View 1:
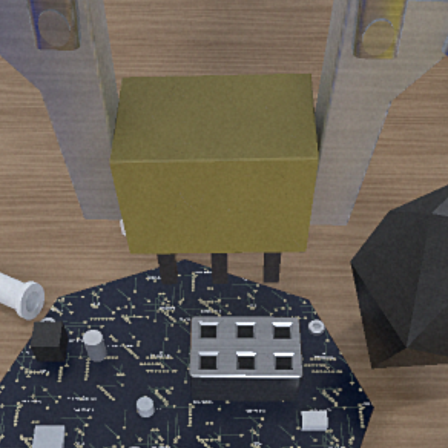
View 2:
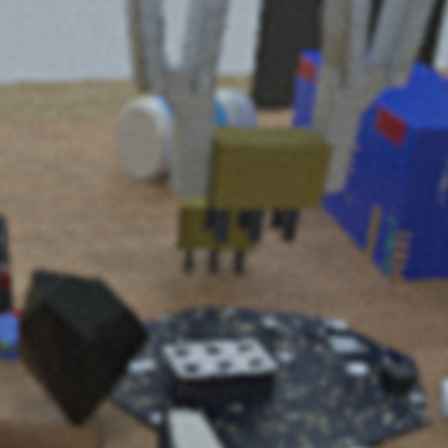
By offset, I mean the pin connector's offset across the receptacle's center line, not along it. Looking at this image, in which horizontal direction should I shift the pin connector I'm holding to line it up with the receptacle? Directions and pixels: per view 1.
To the right.
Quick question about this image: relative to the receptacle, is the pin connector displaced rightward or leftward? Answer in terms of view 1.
It's displaced leftward.
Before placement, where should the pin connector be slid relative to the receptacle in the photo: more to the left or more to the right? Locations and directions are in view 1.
It should be slid more to the right.
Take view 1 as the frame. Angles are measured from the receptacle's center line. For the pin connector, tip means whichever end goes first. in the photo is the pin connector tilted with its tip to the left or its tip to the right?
right
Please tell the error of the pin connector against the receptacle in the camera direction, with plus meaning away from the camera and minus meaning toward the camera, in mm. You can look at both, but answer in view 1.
-7.9 mm
